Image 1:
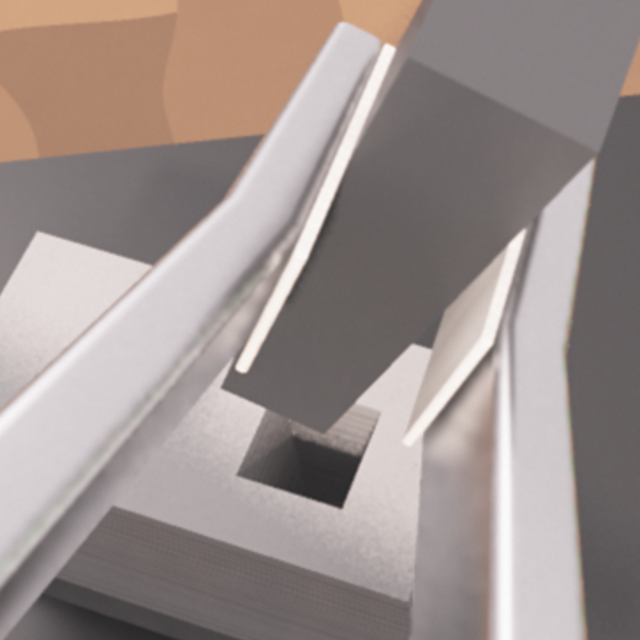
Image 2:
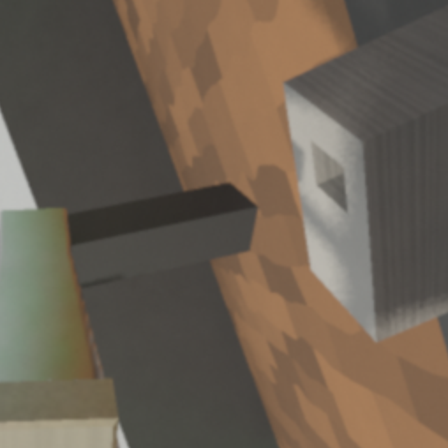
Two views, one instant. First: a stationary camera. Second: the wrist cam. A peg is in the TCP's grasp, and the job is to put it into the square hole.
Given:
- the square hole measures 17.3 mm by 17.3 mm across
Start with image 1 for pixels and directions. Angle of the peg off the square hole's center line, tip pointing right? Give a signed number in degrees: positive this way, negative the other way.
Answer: -14
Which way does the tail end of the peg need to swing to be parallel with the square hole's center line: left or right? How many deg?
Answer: 14° left
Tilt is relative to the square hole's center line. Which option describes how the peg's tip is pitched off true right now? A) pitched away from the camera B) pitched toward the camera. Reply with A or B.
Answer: A
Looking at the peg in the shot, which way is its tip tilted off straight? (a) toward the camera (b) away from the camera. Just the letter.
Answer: b
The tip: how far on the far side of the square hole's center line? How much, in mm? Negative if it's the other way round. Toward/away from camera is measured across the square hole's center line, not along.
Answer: -1
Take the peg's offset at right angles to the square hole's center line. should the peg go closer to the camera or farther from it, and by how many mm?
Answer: farther from the camera, 1 mm
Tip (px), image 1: (293,362)
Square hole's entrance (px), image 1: (309,443)
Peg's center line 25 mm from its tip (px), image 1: (333,307)
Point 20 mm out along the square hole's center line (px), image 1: (296,384)
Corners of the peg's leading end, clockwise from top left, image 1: (264,290), (364,336), (324,434), (219,388)
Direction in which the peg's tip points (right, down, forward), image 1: [-0.31, 0.27, 0.91]
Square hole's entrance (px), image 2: (329,176)
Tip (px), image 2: (239,216)
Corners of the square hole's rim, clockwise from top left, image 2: (310,139), (343,167), (348,214), (316,185)
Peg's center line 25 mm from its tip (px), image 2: (162,232)
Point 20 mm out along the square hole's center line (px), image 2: (265,205)
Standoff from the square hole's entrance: 28 mm
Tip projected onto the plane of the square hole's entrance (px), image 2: (329,175)
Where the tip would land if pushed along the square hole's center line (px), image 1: (312,447)
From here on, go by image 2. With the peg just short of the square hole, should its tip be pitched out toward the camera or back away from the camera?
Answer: Out toward the camera
